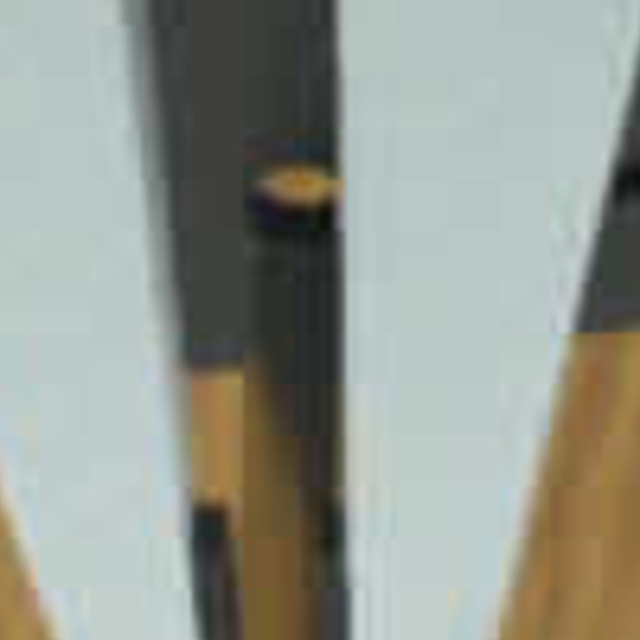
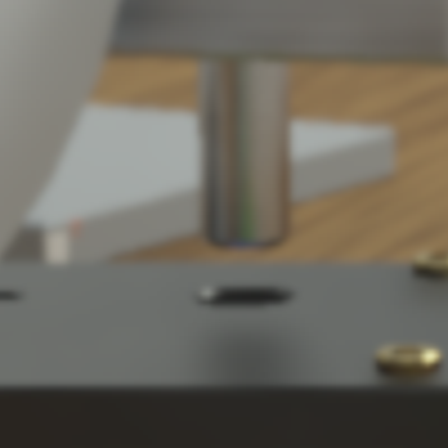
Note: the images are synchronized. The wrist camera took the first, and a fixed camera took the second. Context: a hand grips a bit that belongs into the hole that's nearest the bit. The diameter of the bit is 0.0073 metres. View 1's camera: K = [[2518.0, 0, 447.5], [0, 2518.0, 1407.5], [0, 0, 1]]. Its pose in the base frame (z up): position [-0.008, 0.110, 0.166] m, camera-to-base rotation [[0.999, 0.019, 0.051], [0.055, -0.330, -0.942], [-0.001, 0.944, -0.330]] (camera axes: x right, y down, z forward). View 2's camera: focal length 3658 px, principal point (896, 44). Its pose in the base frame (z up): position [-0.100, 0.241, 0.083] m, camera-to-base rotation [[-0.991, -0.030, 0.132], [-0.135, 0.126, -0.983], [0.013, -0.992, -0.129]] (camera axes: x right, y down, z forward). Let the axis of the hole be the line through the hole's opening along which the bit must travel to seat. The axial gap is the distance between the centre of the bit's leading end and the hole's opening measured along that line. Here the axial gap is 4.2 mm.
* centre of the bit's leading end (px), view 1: (298, 269)
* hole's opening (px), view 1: (299, 215)
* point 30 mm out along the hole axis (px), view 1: (290, 562)
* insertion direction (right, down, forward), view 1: [0.00, -0.94, 0.33]
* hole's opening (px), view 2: (244, 296)
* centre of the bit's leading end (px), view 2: (246, 243)
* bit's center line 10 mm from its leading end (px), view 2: (244, 117)
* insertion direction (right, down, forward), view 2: [-0.01, 0.99, 0.13]
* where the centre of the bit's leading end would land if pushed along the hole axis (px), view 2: (246, 294)
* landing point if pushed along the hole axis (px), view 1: (300, 224)
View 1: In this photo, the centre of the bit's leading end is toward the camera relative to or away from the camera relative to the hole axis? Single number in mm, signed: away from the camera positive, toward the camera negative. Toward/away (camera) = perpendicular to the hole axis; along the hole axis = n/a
0.8
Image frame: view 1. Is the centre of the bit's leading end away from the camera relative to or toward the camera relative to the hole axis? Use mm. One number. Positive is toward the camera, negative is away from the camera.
-0.8
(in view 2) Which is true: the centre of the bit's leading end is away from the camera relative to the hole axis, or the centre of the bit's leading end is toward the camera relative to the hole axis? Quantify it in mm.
away, 0.7 mm
